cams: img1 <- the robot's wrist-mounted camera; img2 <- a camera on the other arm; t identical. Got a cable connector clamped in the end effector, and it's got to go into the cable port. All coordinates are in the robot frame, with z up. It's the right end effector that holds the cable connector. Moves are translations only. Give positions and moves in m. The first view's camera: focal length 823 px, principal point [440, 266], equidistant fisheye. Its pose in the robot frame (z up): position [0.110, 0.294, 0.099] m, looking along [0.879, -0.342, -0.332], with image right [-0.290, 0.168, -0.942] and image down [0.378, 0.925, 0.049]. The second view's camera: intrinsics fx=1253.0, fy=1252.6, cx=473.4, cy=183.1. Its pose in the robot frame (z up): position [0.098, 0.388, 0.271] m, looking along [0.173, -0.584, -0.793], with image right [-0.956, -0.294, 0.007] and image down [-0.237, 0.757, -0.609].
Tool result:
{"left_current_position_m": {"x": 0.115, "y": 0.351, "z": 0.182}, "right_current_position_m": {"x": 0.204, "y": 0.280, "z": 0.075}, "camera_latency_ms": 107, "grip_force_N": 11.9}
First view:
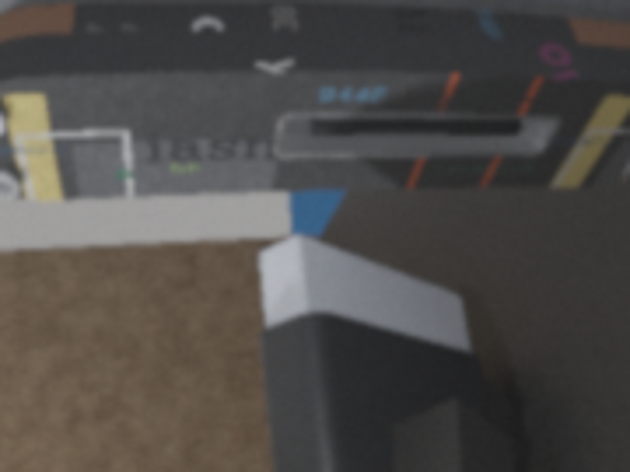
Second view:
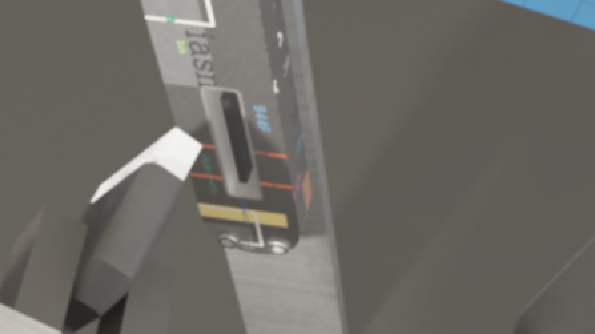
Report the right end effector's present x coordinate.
0.204 m

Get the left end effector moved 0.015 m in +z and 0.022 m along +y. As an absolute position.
{"x": 0.115, "y": 0.373, "z": 0.197}

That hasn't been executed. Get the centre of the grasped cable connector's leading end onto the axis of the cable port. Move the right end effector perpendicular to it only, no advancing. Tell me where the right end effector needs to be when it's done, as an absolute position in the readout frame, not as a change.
{"x": 0.191, "y": 0.278, "z": 0.069}
